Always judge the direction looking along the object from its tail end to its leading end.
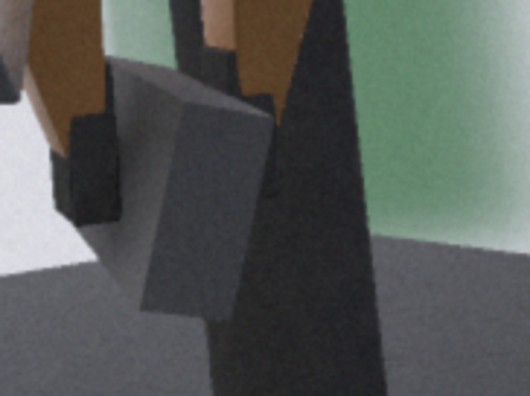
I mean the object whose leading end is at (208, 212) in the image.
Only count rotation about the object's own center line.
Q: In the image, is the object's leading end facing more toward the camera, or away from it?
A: toward
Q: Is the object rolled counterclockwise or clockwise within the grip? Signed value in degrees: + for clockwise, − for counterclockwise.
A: -16.0
